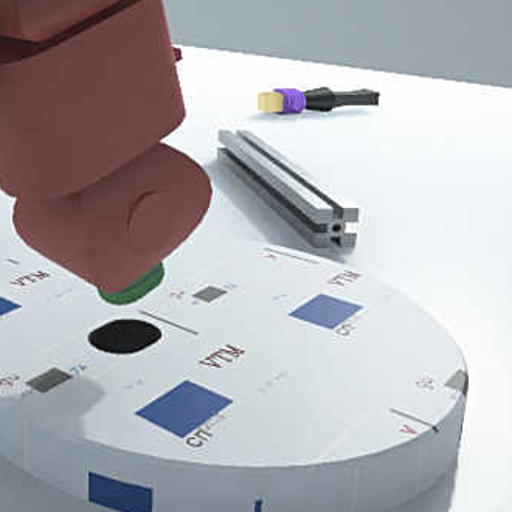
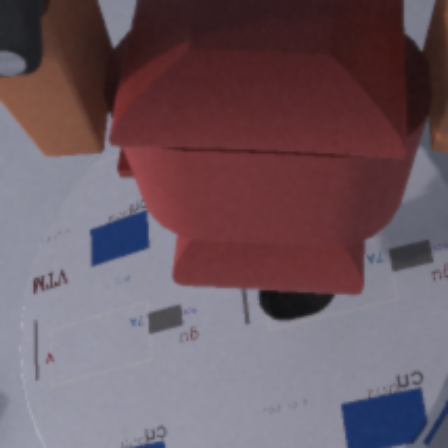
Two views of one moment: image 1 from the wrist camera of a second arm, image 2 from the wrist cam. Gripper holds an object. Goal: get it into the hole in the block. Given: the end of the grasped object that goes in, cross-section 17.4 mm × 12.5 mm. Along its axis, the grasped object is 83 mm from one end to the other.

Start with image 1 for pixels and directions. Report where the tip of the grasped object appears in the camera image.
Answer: [131, 283]

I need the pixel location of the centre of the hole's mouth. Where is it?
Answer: [124, 335]

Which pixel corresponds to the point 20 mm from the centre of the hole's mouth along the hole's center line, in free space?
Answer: [126, 259]

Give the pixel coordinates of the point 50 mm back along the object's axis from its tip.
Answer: [79, 98]

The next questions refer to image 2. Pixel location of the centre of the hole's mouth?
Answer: [297, 288]

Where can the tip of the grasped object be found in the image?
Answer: [274, 260]

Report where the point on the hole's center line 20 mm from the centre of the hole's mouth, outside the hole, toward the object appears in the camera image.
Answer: [266, 258]

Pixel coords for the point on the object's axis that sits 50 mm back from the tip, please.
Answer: [269, 141]

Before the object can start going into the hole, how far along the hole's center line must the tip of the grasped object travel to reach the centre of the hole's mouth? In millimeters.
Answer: 14.4 mm

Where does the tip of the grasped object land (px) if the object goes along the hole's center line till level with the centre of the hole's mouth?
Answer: [295, 281]

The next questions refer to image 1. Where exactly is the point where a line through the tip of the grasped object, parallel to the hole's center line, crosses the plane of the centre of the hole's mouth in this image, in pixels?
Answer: [130, 338]

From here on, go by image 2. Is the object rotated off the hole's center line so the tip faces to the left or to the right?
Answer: left

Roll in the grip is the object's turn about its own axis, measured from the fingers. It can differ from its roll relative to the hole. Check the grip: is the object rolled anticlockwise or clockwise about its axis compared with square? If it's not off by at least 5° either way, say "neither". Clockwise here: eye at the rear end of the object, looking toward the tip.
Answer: neither

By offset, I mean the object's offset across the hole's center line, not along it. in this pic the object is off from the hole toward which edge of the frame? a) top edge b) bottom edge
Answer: a

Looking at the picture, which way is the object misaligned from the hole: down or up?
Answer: Up

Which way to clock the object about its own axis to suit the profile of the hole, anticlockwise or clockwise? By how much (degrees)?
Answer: anticlockwise, 11°

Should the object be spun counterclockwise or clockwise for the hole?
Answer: Counterclockwise

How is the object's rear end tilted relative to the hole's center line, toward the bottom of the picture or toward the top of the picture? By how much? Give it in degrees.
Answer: 0°

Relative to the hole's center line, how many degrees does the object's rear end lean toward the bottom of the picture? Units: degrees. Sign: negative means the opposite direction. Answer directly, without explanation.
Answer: 0
